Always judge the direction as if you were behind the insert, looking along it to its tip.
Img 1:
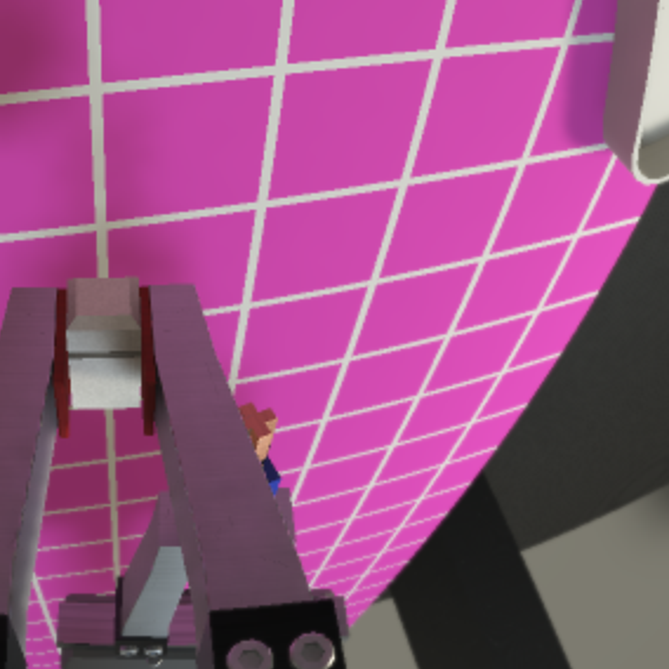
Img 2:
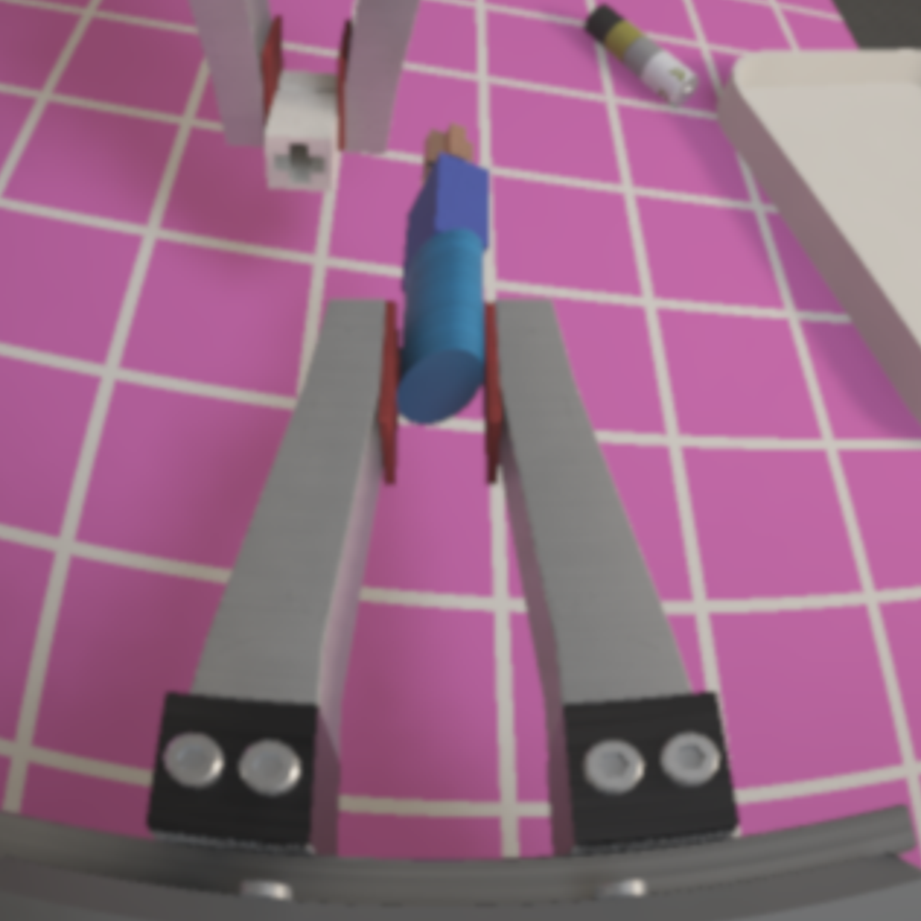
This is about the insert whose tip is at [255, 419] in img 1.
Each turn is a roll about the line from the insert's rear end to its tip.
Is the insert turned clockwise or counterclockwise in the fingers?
clockwise
